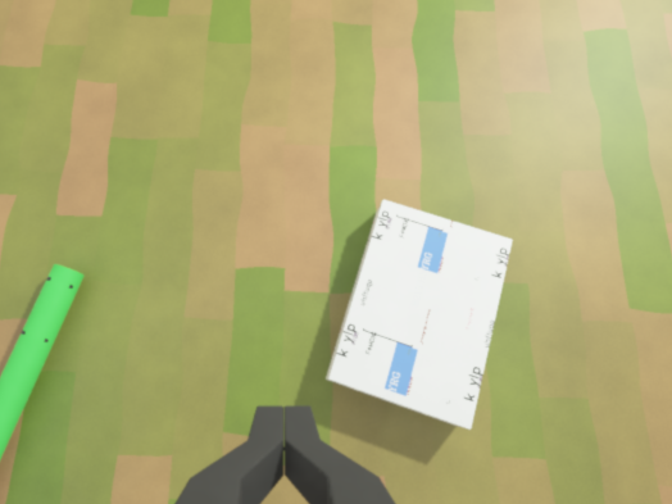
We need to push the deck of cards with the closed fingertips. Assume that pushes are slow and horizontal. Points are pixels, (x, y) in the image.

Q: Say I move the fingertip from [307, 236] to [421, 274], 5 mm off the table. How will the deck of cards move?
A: It slides, and turns clockwise by about 25° (seen from above).
